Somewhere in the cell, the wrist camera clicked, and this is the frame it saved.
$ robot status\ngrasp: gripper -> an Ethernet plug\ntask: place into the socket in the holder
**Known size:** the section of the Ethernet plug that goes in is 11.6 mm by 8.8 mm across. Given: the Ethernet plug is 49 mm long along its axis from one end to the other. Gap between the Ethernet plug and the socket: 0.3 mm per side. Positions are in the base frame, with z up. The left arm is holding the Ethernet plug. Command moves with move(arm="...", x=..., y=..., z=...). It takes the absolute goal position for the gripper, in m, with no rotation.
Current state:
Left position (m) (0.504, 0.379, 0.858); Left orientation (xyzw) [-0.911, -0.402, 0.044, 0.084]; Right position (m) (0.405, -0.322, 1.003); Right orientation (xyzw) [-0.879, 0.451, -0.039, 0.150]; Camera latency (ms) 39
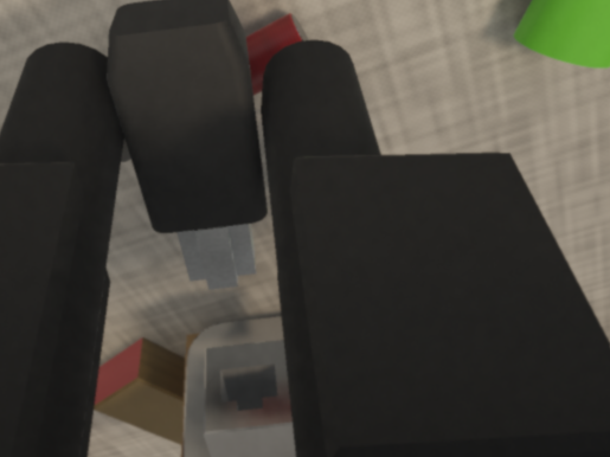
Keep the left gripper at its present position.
move(arm="left", x=0.504, y=0.379, z=0.858)
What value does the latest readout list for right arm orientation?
[-0.879, 0.451, -0.039, 0.150]
